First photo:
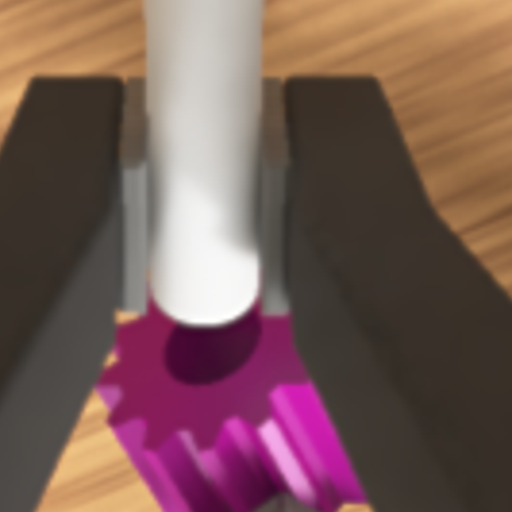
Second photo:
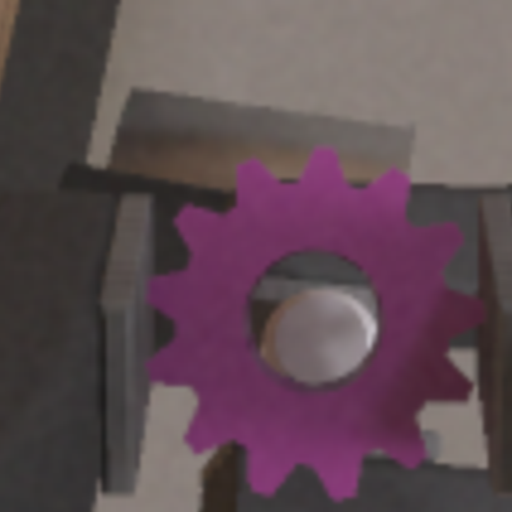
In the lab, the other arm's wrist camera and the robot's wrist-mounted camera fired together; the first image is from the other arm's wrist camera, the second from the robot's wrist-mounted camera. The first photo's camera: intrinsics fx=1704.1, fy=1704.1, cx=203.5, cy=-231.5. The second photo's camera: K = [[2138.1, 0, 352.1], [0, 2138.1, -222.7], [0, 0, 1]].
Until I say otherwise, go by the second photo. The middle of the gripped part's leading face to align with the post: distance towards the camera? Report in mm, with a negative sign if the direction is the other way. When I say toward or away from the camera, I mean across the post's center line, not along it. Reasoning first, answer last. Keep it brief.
The second photo: leading end at [313, 317], post at [321, 340]
The first photo: leading end at [212, 341], post at [204, 291]
Let g be the gap along the axis, d the offset away from the second photo's camera, and s the offset to the right in the second photo
s ≈ -0.7 mm
In the second photo it looks 1.8 mm out along the axis: 0.35 g + 0.94 d + 0.01 s = 1.8
In the first photo it looks 4.5 mm out along the axis: 0.7 g + 0.03 d + 0.71 s = 4.5
Solving: g = 7.2 mm, d = -0.7 mm
Answer: -0.7
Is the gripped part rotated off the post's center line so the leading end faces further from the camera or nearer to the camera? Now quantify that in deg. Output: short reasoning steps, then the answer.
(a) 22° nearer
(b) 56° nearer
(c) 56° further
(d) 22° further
Leading end at [313, 317]
10 mm back along its center line: [313, 319]
If it were straight, that would be at [315, 267]
The difference has a component of 47.9 px nearer to the camera
At about 12.81 px/mm, that's 47.9 / 12.81 = 3.7 mm
Its tail end leans asin(3.7 / 10) = 22° that way, so its leading end points further from the camera
Answer: d
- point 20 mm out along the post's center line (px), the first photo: [204, 441]
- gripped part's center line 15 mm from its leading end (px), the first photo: [268, 440]
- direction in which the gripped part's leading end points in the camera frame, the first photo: [-0.37, -0.81, -0.46]
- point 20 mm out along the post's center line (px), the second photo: [326, 242]
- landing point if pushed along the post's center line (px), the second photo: [312, 349]
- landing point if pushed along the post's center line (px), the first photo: [212, 285]
